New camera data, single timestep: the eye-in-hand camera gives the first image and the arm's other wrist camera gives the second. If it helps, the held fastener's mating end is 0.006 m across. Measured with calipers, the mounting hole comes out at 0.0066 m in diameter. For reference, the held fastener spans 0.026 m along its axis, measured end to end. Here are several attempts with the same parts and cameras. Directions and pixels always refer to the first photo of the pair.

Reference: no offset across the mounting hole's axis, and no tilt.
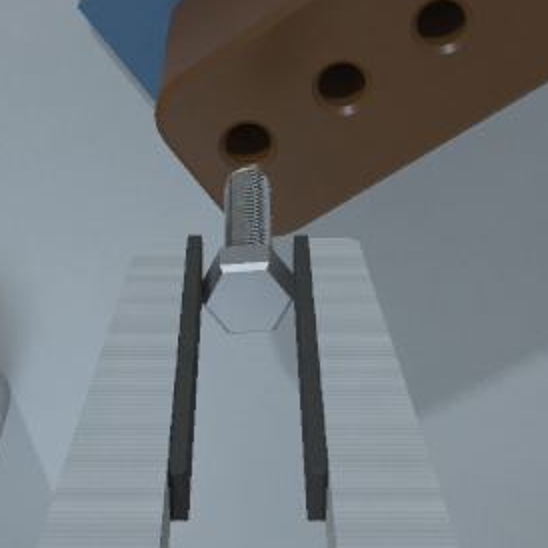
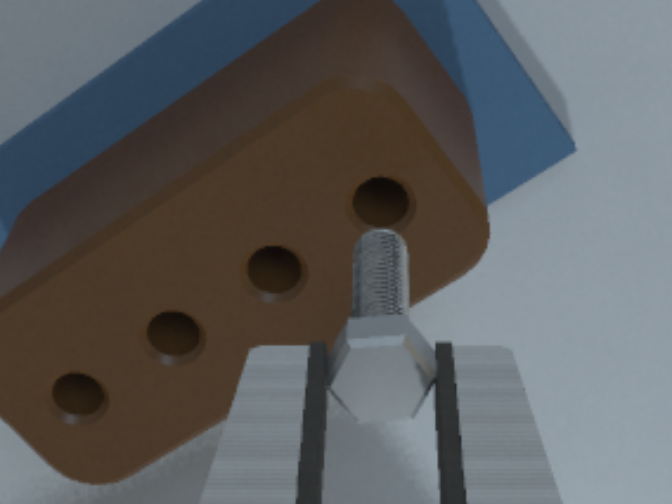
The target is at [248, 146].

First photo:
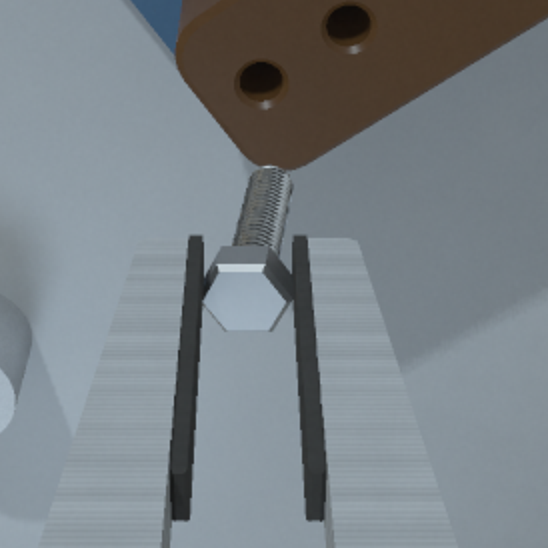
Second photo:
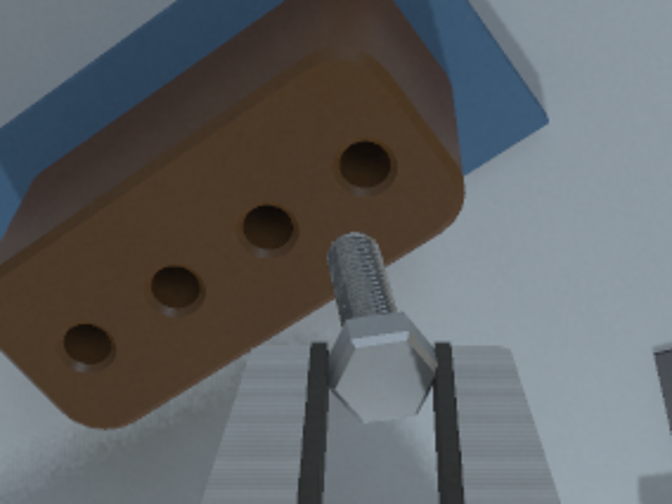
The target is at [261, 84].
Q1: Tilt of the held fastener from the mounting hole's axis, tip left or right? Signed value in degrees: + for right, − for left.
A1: +8
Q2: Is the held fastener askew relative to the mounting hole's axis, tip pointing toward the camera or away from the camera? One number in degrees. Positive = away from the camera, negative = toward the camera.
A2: -1
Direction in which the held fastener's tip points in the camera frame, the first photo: [0.13, -0.51, 0.85]

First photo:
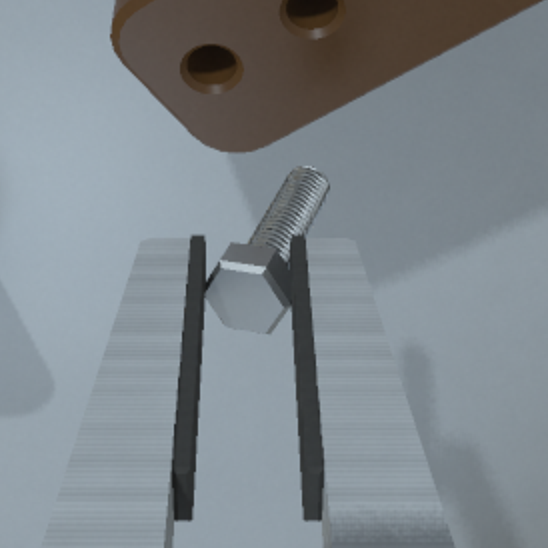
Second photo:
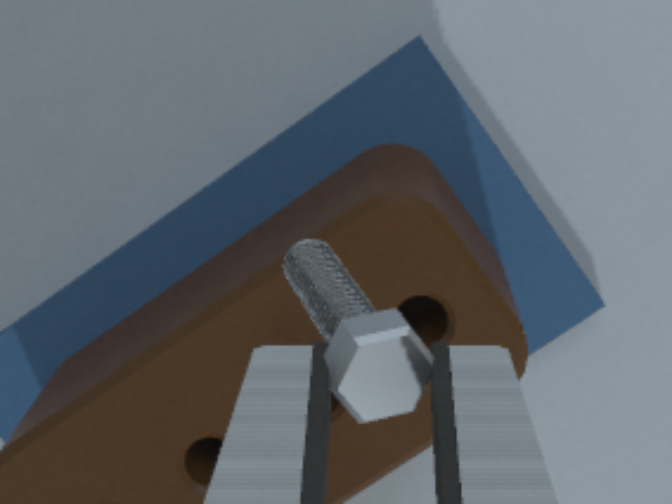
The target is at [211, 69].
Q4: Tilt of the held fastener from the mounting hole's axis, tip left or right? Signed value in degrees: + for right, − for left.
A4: +19
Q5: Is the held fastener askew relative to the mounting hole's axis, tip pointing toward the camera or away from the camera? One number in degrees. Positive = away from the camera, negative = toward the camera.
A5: +11
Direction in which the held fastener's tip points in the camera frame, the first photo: [0.33, -0.50, 0.80]

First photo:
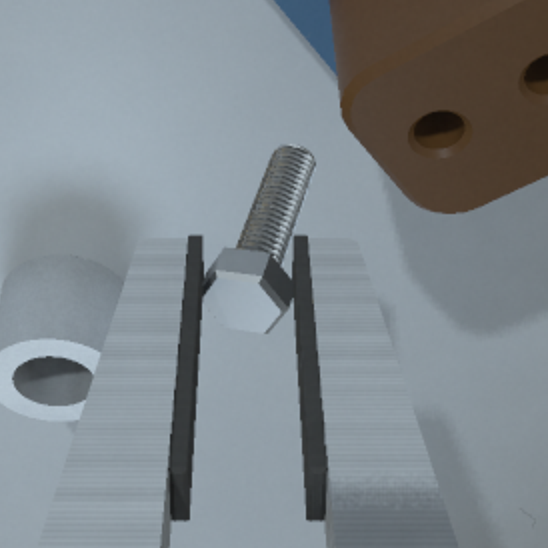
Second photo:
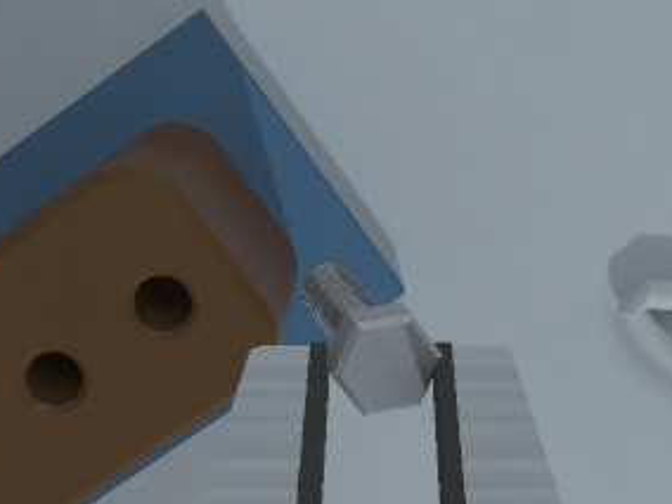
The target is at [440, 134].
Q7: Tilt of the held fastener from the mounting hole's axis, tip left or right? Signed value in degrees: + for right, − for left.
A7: +15
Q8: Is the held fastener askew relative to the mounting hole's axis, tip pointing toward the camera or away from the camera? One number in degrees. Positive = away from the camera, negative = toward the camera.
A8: +4
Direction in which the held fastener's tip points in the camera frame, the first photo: [0.26, -0.65, 0.72]
